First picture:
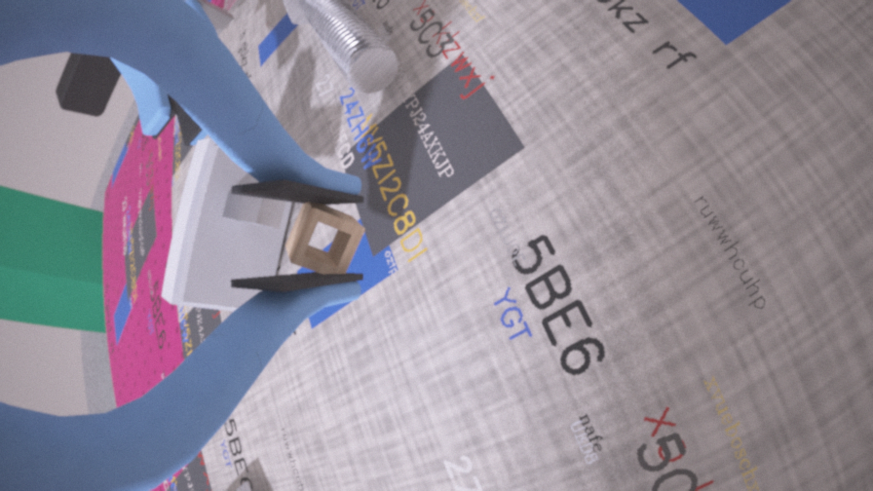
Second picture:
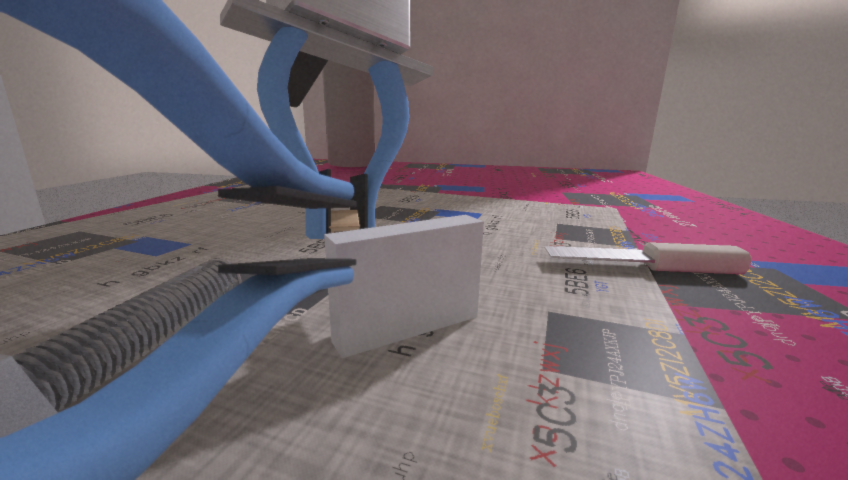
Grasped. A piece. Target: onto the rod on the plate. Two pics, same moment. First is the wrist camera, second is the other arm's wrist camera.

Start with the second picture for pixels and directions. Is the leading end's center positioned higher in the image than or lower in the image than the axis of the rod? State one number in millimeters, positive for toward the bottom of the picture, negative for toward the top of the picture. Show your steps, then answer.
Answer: Leading end at [343, 238], rod at [353, 243]
Gap along the axis ≈ 22.8 mm
Pushed straight on, it lands at [359, 251]
Its miss has a component of 8.5 px toward the bottom of the picture
Scale that way ≈ 1.96 px/mm
Offset = 8.5 / 1.96 = 4.3 mm
So: +4.3

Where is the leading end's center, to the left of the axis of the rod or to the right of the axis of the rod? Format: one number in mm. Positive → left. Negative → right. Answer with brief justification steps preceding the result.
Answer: Leading end at [343, 238], rod at [353, 243]
Gap along the axis ≈ 22.8 mm
Pushed straight on, it lands at [359, 251]
Its miss has a component of 6.2 px right
Scale that way ≈ 1.99 px/mm
Offset = 6.2 / 1.99 = 3.1 mm
So: -3.1

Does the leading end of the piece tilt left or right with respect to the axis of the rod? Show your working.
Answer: Leading end at [343, 238]
10 mm back along its center line: [342, 226]
If it were straight, that would be at [337, 233]
The difference has a component of 4.9 px right
At about 1.76 px/mm, that's 4.9 / 1.76 = 2.8 mm
Its rear end leans asin(2.8 / 10) = 16° that way, so its leading end points left
So: left

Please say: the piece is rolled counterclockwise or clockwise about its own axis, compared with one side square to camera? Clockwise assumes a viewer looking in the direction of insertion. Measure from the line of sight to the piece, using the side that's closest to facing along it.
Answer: counterclockwise

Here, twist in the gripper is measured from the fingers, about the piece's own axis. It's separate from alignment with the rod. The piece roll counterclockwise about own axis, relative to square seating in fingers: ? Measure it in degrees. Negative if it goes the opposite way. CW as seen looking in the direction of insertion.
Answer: -20

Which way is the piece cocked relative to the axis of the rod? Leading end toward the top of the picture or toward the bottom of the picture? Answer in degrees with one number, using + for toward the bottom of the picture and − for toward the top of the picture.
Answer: +24

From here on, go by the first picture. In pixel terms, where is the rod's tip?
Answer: [271, 212]

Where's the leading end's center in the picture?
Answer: [319, 231]

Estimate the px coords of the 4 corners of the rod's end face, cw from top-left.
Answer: [263, 194], [286, 201], [279, 229], [256, 223]

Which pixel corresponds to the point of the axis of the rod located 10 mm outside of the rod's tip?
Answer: [287, 214]

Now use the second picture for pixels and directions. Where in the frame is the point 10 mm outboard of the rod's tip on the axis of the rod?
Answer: [346, 238]

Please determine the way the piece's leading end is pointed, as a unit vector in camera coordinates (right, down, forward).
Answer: [0.20, 0.68, -0.71]

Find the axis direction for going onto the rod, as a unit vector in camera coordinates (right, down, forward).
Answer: [0.51, 0.27, -0.81]

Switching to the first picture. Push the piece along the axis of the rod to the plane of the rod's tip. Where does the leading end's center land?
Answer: [279, 224]

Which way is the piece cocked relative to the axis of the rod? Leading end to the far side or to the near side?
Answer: far side

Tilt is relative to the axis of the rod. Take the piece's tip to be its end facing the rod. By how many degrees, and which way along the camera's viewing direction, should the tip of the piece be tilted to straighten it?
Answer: 27° toward the camera
